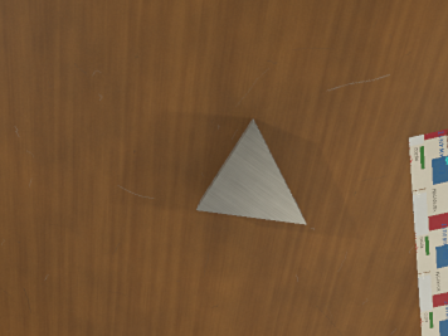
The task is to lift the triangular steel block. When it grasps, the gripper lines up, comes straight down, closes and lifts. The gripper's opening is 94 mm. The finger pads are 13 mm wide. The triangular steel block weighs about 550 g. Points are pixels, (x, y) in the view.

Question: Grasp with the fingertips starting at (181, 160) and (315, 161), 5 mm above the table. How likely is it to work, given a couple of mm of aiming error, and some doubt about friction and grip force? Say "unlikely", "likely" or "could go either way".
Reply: could go either way
